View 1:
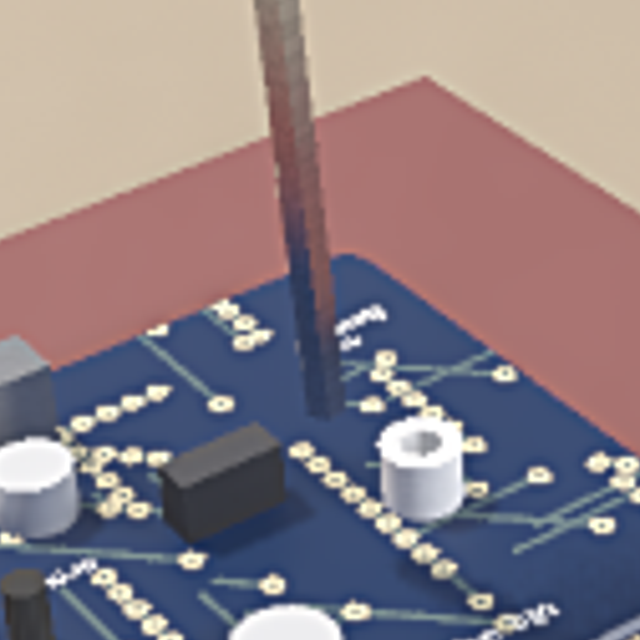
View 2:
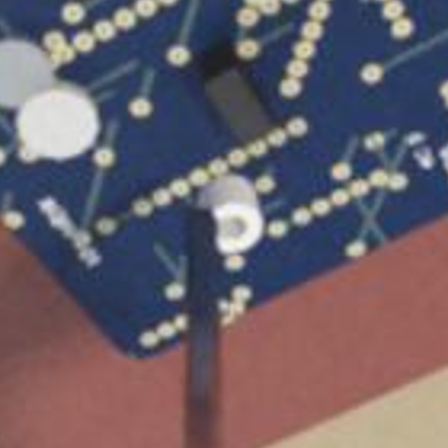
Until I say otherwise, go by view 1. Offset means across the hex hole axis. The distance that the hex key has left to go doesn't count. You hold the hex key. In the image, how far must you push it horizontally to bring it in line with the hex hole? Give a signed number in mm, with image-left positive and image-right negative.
-7 mm

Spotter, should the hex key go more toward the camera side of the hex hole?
No

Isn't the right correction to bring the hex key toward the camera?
No

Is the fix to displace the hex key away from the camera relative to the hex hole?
Yes

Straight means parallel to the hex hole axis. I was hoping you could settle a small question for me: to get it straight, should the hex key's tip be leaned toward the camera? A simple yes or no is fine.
Yes

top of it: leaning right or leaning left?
left

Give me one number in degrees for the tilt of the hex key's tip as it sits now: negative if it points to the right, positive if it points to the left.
-2°

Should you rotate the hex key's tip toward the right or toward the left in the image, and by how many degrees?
Toward the left, 2°
